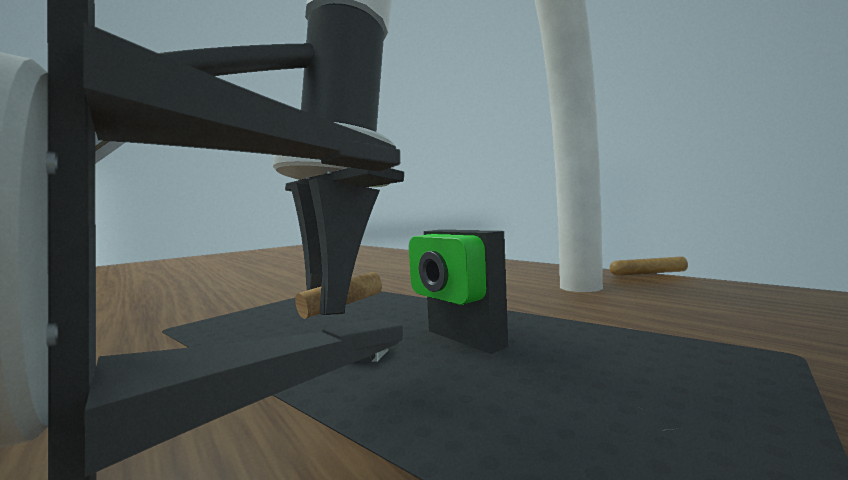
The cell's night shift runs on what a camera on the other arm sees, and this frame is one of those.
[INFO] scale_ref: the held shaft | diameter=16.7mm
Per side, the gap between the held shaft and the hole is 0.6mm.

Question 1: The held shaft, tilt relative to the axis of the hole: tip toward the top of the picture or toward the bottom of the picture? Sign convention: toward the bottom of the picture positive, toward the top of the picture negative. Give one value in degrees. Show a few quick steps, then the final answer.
Tip at (374, 282)
50 mm back along its center line: (312, 302)
If it were straight, that would be at (308, 295)
The difference has a component of 7.5 px toward the bottom of the picture
At about 1.55 px/mm, that's 7.5 / 1.55 = 4.8 mm
Its back end leans asin(4.8 / 50) = 6° that way, so its tip points toward the top of the picture
So: -6
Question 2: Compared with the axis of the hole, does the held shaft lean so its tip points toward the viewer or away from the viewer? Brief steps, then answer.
If it were straight, the held shaft would be seen about 61° from end-on
It's seen about 57° from end-on
Its back end leans 61 - 57 = 4° toward the viewer, so its tip points away from the viewer
So: Away
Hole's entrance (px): (430, 271)
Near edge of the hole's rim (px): (437, 270)
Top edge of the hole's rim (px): (428, 261)
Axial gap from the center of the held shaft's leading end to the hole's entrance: 53.0 mm
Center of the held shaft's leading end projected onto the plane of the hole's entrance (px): (430, 272)
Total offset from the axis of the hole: 0.2 mm
